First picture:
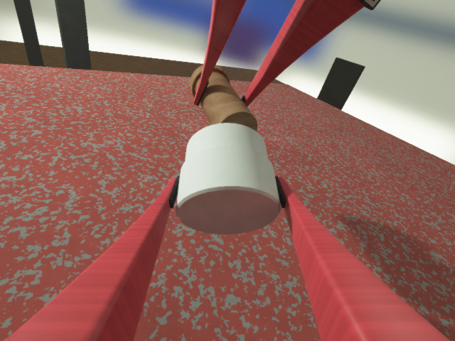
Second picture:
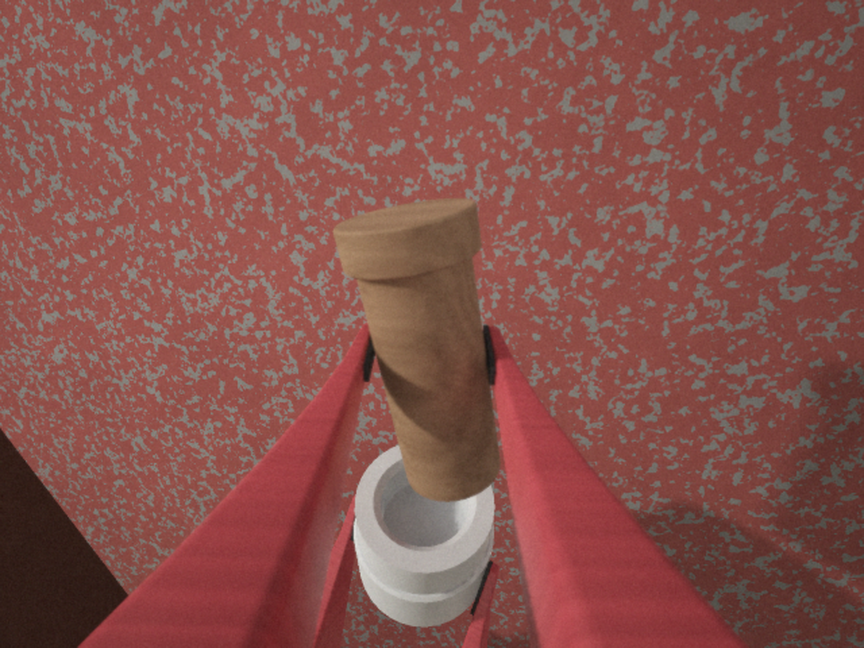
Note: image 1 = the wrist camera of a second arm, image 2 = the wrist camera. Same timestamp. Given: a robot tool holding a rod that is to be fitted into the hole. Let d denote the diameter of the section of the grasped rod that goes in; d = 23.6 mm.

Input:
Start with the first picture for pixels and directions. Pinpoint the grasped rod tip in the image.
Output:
[237, 131]

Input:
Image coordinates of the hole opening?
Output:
[226, 153]

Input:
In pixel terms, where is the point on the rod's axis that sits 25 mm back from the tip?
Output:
[223, 108]

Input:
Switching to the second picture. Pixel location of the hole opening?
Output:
[424, 498]

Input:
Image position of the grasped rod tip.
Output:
[453, 464]

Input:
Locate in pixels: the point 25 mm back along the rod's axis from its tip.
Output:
[436, 379]

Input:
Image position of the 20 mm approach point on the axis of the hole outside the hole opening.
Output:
[425, 455]

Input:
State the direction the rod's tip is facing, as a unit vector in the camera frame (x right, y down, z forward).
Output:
[0.17, 0.90, 0.40]

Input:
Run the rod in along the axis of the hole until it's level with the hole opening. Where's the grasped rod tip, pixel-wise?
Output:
[449, 501]

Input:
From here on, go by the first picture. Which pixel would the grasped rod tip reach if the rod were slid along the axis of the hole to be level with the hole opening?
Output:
[239, 156]

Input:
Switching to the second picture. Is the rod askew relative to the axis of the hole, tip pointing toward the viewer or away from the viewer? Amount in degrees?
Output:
13.7° toward

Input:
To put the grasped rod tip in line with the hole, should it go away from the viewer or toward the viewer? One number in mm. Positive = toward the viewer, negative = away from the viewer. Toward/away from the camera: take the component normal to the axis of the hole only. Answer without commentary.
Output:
-0.6

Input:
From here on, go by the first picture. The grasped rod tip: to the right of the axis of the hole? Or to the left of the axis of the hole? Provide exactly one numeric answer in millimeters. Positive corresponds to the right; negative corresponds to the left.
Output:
+6.4

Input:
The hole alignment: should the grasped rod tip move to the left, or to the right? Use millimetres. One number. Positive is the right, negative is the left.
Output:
-6.4
